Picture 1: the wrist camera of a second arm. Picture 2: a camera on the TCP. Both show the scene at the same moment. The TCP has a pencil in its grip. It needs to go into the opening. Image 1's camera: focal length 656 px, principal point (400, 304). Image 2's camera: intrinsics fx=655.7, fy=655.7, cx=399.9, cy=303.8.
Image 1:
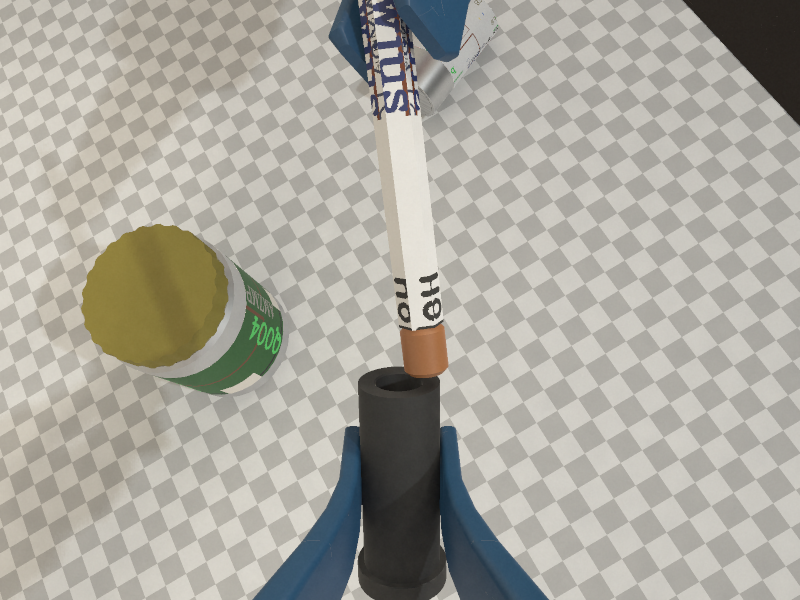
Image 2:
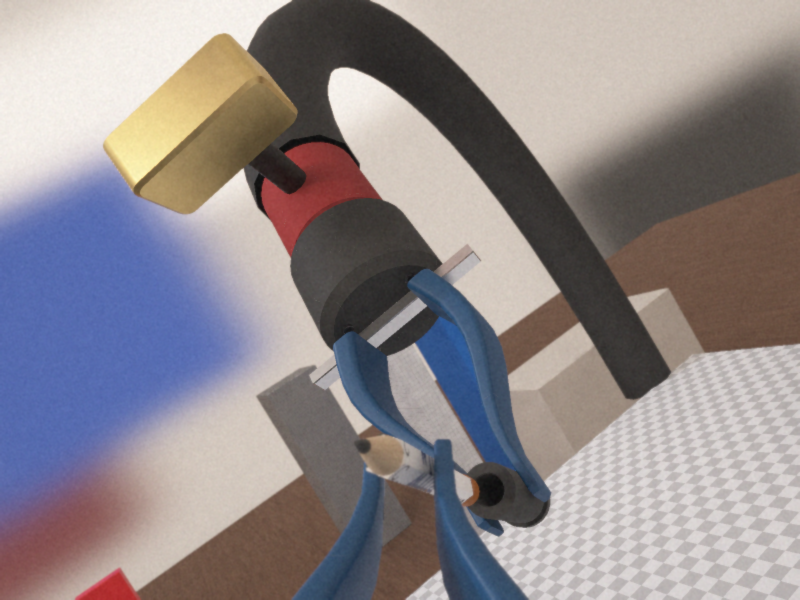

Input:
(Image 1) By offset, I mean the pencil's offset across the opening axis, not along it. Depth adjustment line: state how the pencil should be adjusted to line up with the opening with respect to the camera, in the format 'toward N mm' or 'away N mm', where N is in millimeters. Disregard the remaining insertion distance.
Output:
away 3 mm
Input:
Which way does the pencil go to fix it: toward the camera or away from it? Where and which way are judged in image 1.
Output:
Away from the camera, 3 mm.
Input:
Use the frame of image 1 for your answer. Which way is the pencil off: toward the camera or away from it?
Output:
Toward the camera, 3 mm.
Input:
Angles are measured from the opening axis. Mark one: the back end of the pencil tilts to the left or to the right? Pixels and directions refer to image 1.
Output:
left
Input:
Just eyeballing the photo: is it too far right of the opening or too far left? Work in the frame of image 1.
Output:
It's too far right.
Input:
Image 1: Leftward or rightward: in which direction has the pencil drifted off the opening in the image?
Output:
Rightward
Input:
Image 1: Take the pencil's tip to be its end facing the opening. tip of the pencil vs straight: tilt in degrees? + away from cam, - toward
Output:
-3°
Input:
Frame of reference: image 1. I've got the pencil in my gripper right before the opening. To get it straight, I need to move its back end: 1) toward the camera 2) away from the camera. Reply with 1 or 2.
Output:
1
